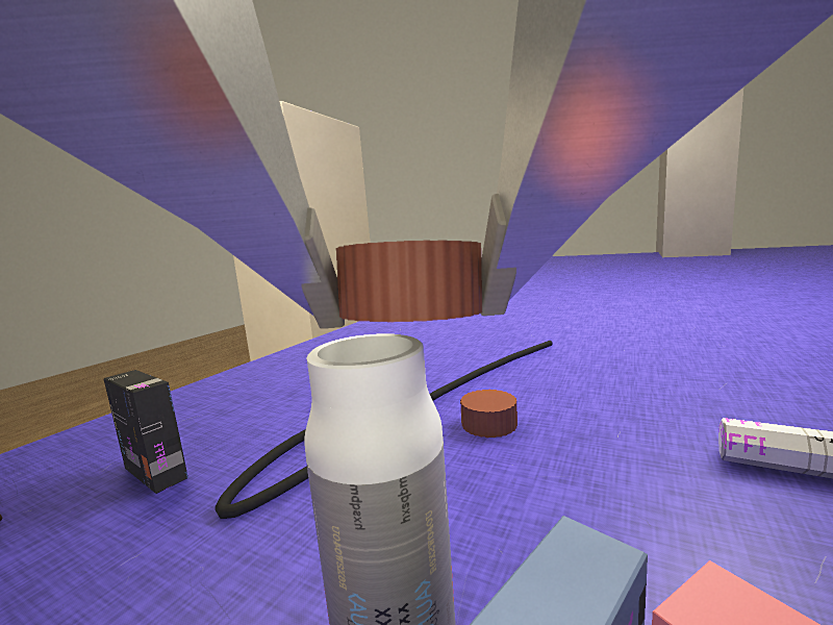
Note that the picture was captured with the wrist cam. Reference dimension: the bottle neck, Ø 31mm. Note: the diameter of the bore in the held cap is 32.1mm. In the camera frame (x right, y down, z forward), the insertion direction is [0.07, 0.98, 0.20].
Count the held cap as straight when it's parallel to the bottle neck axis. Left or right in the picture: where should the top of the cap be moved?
Left

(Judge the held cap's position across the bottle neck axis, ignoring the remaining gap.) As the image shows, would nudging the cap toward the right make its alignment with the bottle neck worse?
Yes

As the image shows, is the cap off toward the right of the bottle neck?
Yes

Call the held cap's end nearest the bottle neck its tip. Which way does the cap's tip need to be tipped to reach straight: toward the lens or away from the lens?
Away from the lens, by 5.0°.

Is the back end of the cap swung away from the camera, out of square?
Yes

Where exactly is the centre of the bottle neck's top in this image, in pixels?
(365, 347)

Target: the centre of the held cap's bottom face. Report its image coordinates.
(411, 313)

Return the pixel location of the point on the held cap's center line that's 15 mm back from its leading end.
(409, 256)

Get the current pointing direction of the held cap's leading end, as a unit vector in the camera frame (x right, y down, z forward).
[0.03, 0.99, 0.11]

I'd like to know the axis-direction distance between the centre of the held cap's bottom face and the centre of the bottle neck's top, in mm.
8.4 mm

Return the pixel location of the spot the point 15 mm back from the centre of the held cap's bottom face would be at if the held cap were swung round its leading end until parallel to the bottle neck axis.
(406, 256)

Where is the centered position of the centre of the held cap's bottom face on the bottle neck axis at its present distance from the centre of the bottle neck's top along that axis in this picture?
(362, 317)

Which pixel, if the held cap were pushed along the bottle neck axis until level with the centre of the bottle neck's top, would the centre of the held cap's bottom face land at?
(413, 343)
